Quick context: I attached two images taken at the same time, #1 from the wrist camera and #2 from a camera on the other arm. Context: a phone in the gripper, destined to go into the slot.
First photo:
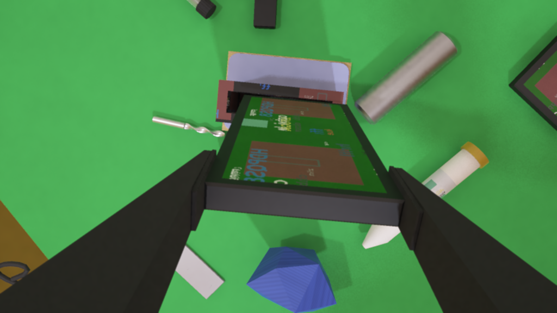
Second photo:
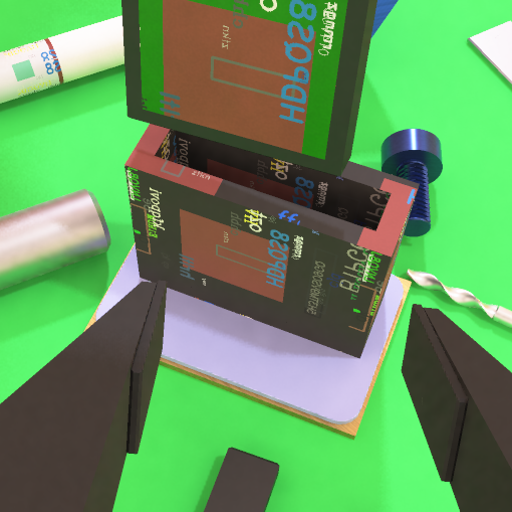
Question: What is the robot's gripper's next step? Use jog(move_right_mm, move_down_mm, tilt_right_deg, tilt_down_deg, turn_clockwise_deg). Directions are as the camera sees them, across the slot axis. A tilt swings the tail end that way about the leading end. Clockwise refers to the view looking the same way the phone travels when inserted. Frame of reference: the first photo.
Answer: jog(-10.8, 0.1, -2, -13, 0)
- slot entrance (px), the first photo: [278, 107]
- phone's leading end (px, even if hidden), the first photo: [294, 107]
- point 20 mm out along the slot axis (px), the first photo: [276, 107]
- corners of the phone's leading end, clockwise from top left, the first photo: [245, 96], [345, 105], [343, 117], [244, 108]
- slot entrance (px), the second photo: [271, 174]
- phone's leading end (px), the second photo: [237, 138]
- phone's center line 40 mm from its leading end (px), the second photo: [244, 8]
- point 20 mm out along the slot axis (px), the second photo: [275, 128]
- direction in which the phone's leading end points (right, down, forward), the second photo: [-0.05, 0.70, 0.71]
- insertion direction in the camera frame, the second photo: [-0.02, 0.52, 0.85]
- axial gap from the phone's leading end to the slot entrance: 12 mm
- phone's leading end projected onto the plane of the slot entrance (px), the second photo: [236, 165]
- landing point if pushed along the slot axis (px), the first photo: [295, 106]
